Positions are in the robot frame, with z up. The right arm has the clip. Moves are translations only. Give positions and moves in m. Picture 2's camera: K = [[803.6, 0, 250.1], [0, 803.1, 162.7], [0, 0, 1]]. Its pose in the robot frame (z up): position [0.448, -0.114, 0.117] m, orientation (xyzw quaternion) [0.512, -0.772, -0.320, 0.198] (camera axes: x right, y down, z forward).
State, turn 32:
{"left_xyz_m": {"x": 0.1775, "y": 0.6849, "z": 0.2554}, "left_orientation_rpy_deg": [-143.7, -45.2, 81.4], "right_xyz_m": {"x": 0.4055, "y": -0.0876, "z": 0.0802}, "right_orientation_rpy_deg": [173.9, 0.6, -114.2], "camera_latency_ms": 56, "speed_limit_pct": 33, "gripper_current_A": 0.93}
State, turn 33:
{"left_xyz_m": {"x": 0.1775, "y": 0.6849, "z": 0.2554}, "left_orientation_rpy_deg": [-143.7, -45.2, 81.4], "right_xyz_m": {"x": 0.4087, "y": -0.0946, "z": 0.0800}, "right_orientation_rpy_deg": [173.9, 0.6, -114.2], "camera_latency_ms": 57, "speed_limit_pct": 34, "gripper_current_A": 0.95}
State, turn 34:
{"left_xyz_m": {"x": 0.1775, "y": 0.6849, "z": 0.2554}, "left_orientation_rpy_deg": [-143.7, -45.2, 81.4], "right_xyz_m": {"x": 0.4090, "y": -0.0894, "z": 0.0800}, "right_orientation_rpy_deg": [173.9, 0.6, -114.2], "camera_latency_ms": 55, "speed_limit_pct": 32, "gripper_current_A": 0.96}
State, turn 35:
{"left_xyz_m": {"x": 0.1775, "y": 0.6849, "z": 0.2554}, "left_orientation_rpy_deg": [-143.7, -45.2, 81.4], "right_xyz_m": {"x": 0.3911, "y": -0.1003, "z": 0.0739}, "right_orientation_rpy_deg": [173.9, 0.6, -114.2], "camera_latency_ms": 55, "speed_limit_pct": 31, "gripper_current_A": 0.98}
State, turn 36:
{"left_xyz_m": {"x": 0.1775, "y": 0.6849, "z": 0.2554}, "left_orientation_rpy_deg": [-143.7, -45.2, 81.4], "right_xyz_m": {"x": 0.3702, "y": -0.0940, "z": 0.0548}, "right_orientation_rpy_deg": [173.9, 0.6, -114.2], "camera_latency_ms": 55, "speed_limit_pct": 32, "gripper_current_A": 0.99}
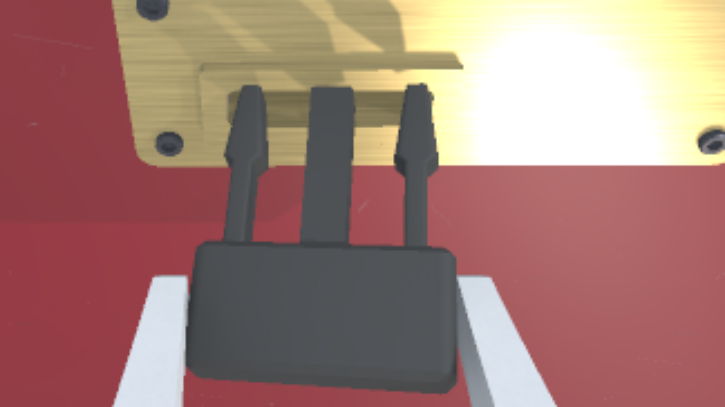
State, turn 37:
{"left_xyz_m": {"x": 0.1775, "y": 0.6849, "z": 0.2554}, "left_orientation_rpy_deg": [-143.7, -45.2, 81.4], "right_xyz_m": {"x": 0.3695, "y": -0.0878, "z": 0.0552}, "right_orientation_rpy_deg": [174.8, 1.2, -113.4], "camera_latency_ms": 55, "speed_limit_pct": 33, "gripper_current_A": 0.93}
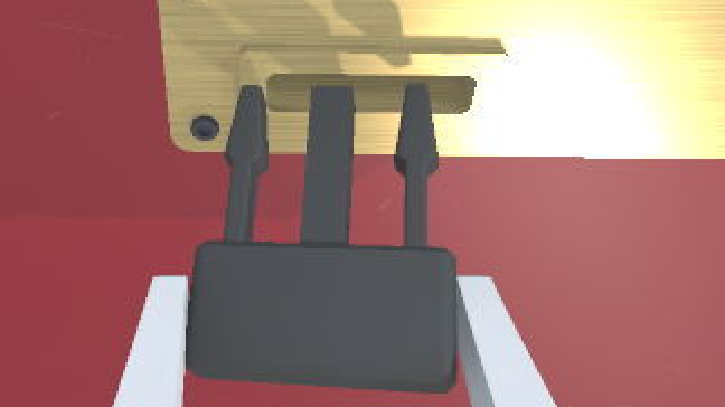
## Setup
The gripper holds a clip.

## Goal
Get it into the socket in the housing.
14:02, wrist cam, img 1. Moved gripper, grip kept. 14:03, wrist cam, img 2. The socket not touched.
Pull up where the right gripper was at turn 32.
{"x": 0.4055, "y": -0.0876, "z": 0.0802}
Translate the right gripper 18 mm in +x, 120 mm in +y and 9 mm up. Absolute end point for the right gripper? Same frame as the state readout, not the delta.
{"x": 0.3875, "y": 0.0322, "z": 0.0642}
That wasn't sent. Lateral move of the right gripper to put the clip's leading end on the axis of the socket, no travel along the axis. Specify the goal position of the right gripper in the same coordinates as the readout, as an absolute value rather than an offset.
{"x": 0.3650, "y": -0.0920, "z": 0.0552}
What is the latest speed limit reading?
33%
